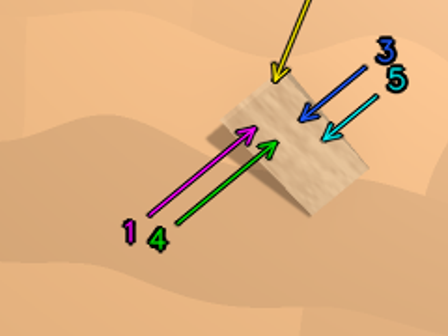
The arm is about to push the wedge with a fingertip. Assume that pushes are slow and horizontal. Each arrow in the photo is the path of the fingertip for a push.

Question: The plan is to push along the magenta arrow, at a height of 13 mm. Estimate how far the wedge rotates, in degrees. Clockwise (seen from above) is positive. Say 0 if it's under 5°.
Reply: 25
